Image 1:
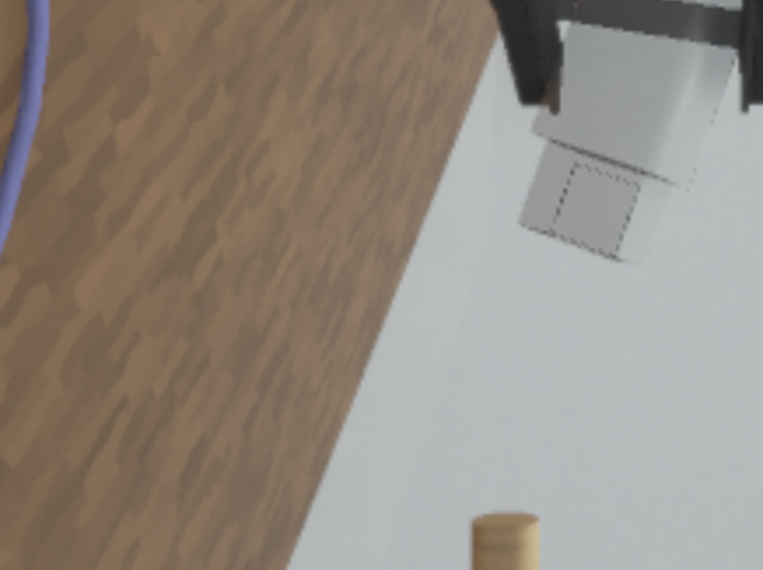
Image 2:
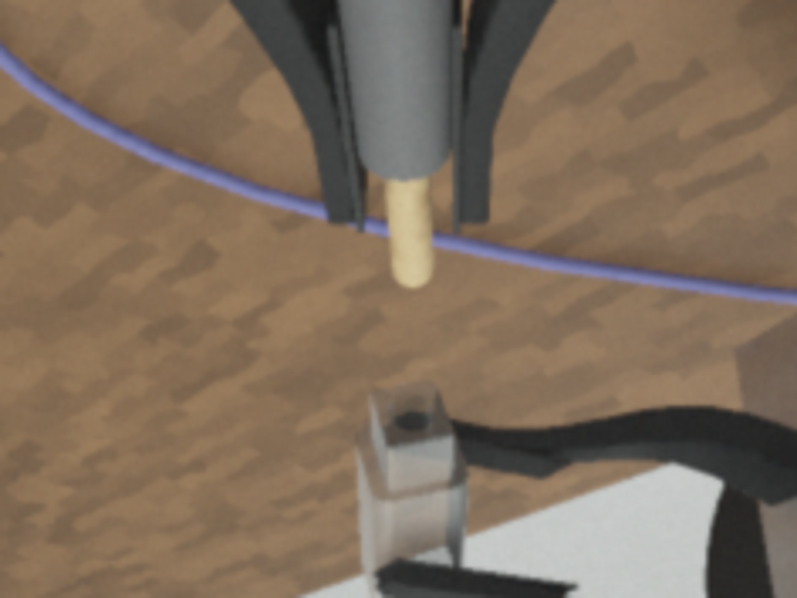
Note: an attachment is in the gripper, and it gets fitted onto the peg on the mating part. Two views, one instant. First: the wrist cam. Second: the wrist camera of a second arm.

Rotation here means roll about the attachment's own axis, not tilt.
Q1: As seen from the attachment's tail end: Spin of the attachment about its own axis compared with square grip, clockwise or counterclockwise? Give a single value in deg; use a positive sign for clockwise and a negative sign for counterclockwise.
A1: 16
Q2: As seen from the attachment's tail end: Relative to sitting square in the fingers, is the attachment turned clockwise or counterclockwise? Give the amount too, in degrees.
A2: 16 degrees clockwise
